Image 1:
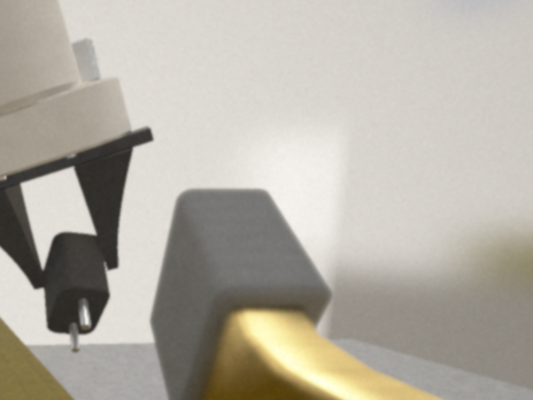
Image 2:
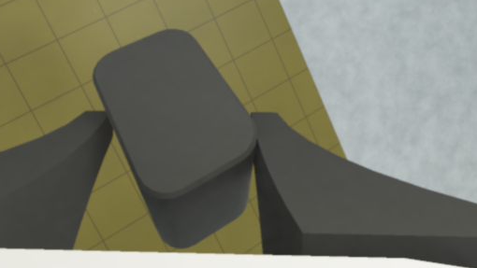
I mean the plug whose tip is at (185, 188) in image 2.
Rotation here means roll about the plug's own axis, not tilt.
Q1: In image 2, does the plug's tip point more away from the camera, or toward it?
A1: away
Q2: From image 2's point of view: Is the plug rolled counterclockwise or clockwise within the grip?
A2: counterclockwise
